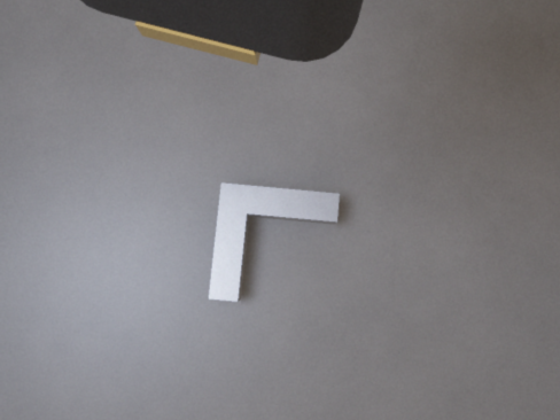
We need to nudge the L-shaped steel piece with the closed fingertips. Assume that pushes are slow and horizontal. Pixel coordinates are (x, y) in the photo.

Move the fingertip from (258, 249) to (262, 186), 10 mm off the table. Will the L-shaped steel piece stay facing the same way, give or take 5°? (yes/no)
yes

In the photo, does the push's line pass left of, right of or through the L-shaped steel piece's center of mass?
Through it

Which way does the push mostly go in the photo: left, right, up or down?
up
